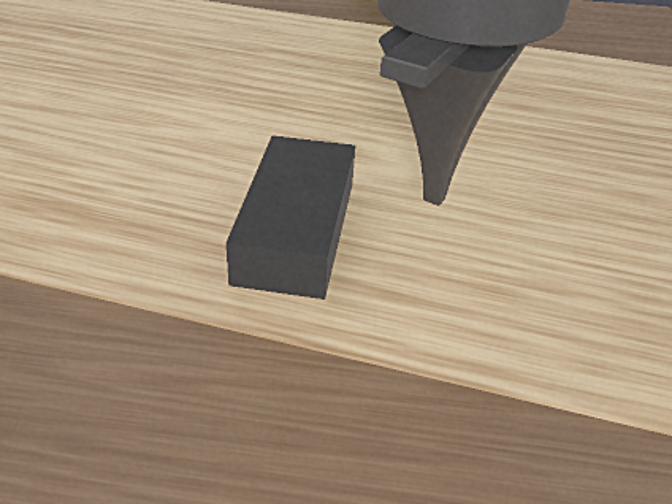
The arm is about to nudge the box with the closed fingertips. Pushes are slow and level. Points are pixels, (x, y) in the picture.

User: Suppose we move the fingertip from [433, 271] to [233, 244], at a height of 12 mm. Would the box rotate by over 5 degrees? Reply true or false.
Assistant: true
